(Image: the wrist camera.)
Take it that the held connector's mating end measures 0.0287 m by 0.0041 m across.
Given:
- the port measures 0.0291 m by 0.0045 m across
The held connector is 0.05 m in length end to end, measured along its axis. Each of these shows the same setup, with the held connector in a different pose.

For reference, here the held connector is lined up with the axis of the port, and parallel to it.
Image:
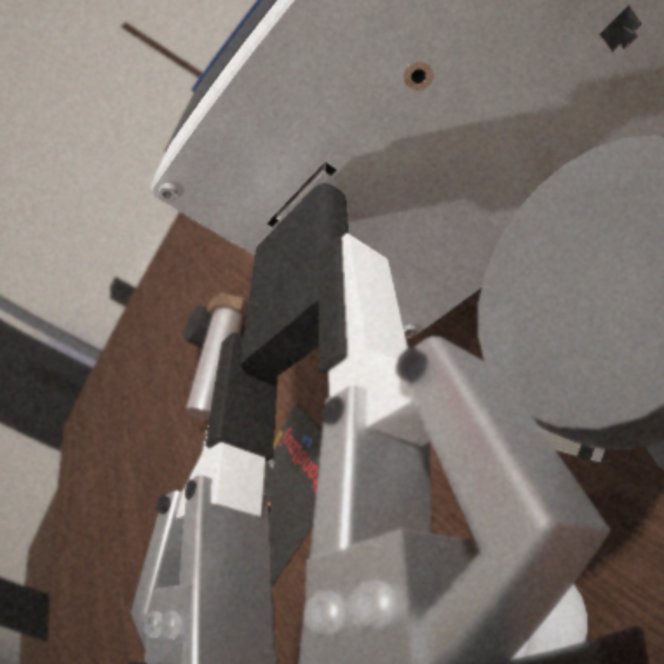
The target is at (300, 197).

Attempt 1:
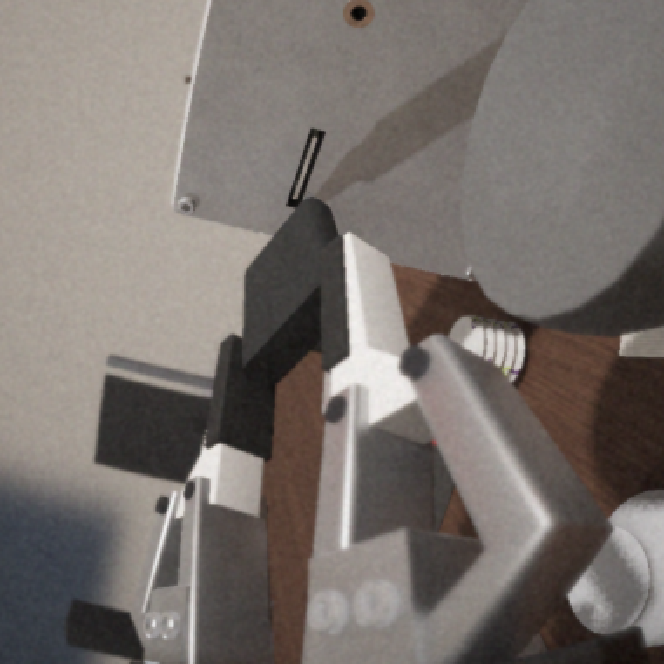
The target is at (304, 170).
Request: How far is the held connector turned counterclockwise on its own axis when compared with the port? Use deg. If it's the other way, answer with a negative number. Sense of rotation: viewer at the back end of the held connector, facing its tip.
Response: -22

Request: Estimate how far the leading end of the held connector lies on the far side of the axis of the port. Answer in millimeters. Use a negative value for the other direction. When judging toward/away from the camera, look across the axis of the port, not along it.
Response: 14.4

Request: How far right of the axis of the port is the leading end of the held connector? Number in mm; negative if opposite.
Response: -4.5
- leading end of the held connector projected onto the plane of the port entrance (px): (287, 207)

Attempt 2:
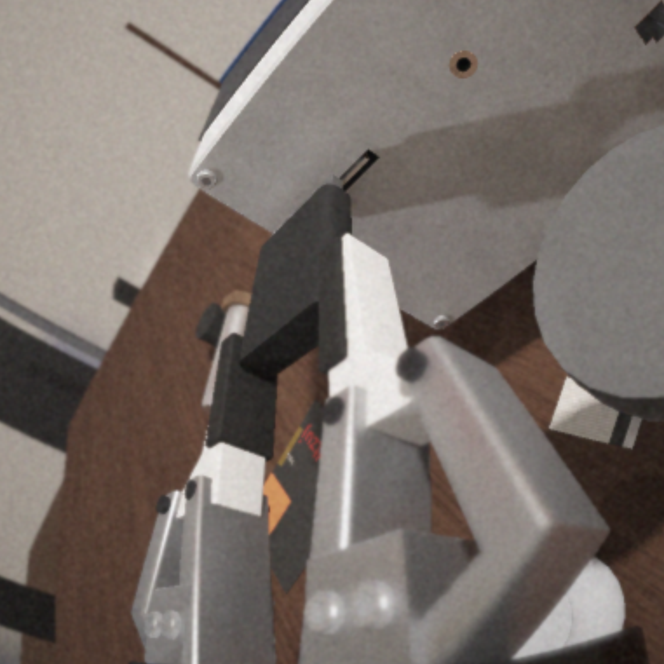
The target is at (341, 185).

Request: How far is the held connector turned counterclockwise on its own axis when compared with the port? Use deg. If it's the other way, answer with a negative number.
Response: 0

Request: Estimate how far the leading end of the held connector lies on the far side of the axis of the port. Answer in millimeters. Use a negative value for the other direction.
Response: 3.2

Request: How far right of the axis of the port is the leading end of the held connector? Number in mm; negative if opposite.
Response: -10.7
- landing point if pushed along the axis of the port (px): (306, 194)

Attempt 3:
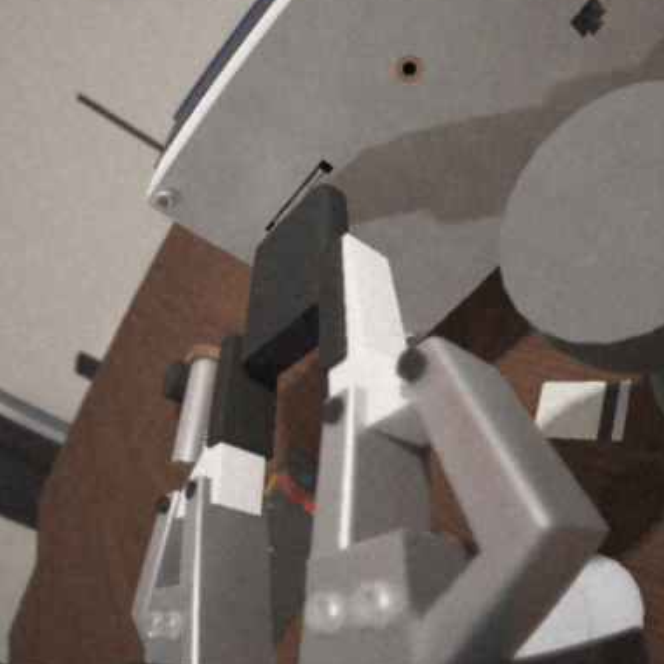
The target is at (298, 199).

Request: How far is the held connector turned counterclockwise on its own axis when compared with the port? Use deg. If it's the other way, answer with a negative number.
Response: 0

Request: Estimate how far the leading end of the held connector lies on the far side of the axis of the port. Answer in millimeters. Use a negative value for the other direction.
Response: 0.0

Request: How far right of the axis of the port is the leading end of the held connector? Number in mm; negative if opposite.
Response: 0.0
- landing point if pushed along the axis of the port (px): (298, 199)

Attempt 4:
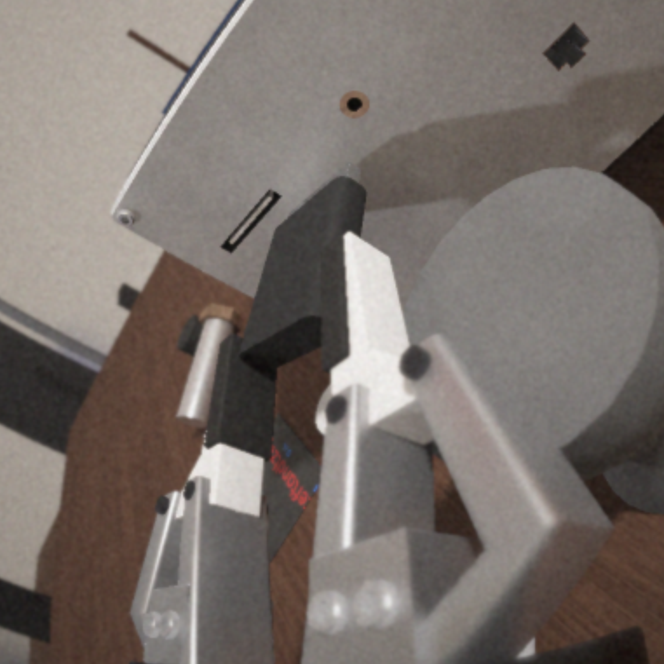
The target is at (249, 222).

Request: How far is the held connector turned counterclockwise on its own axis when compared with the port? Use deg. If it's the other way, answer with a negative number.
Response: 0

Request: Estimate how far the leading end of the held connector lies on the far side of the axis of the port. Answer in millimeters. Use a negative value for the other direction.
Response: -17.7

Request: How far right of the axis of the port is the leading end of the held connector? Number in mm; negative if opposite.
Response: 20.6
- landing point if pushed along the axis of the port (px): (323, 182)

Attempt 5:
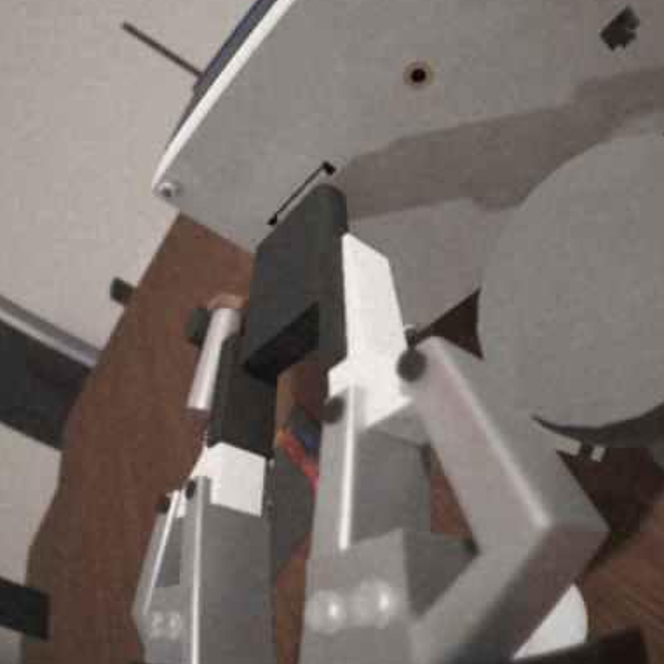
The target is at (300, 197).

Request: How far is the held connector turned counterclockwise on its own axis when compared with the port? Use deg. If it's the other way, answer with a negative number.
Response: 0

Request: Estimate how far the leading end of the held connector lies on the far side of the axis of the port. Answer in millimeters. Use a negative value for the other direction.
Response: 0.0

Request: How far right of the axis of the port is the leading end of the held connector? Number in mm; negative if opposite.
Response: 0.0
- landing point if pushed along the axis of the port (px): (300, 197)

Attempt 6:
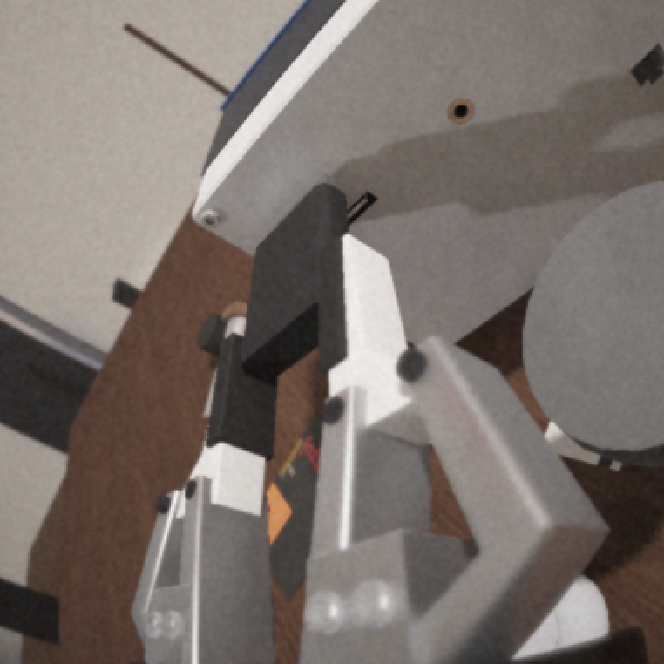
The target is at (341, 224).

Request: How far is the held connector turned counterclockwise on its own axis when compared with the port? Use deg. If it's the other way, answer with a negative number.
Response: 0

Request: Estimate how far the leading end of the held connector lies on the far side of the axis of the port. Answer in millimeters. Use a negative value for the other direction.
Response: -9.2

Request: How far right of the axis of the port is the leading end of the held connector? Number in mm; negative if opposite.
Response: -12.4
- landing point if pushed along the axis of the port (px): (300, 200)
